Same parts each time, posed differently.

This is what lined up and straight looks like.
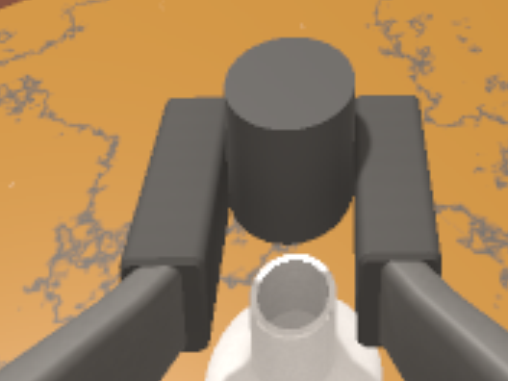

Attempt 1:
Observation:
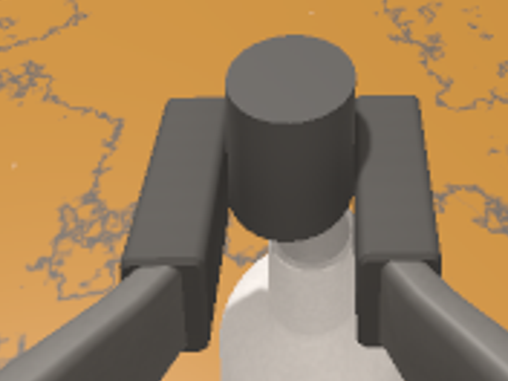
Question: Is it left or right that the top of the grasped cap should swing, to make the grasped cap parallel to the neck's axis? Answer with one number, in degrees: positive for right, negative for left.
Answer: 0
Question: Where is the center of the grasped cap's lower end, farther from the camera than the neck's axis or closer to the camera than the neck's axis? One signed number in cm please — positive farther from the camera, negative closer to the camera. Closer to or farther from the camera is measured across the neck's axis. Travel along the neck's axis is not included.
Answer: 0.04
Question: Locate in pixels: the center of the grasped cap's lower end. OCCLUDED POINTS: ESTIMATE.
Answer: (291, 189)
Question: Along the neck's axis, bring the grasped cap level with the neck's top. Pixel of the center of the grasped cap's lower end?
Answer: (291, 228)

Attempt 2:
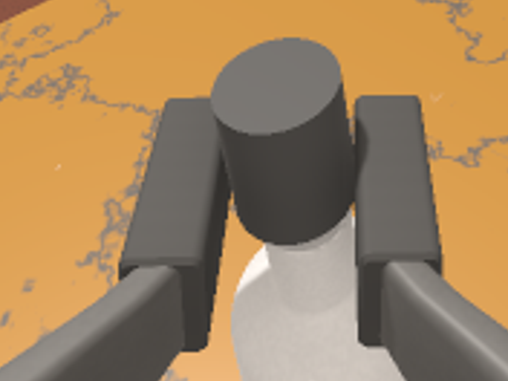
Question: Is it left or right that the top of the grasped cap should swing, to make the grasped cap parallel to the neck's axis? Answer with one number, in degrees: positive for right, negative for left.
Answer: 0
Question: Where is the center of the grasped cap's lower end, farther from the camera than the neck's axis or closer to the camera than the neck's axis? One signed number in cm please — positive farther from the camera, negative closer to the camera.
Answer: 0.03
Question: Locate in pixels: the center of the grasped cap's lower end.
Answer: (297, 189)
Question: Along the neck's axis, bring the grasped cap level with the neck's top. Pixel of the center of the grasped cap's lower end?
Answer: (301, 209)
